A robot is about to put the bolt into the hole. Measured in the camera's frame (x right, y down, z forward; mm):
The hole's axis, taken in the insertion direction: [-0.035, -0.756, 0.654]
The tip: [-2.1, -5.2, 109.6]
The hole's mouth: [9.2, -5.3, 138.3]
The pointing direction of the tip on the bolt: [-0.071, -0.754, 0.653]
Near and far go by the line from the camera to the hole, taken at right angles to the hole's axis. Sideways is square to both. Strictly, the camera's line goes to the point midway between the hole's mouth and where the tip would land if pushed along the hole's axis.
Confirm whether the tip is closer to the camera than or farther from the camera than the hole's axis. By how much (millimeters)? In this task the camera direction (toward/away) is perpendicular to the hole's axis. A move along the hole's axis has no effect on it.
22.4 mm closer

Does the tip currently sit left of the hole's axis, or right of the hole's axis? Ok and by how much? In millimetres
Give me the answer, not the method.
10.4 mm left

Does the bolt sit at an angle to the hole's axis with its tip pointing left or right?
left
